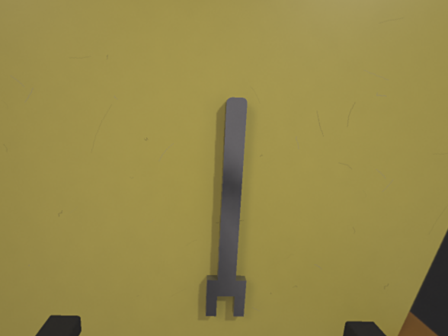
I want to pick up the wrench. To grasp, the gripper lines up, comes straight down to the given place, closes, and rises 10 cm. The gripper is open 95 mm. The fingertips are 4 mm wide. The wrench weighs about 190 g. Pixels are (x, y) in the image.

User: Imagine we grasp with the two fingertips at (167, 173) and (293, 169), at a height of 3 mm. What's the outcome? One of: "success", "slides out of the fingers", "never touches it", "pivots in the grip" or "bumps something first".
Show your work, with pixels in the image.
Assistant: Way in: clear.
The fingers overlap it by 5 mm from their tips.
Width at the pads: 14 mm
Once gripped, the pads press on it head-on.
Weight: about 190 g
Center of mass: (229, 225), 43 mm horizontally from the middle of where it's gripped
The pads can hold that.
Answer: success
